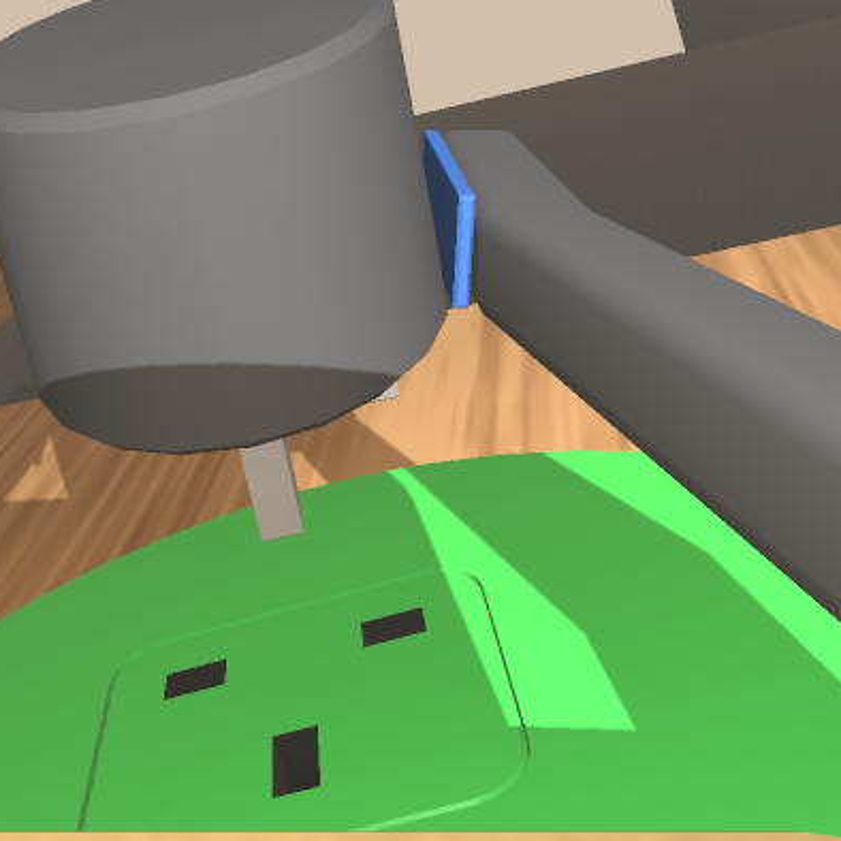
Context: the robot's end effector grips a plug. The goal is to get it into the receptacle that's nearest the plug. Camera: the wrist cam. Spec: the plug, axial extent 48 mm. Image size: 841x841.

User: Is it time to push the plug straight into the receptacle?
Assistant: Not yet. Swing the plug's upper end 4° left and 11° to the far side, pivoting on its tip. Move the plug 5.7 mm left and 5.6 mm to the near side. Then guide it straight in.
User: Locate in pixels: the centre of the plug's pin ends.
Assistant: (275,467)
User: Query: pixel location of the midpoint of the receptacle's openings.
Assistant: (294,709)
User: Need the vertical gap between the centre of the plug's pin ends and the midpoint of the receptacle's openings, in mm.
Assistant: 21.7 mm
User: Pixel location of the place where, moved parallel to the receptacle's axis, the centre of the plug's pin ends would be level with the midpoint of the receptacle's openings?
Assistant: (337,658)
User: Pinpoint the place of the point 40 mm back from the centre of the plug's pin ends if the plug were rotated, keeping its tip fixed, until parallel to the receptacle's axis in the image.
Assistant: (154,97)
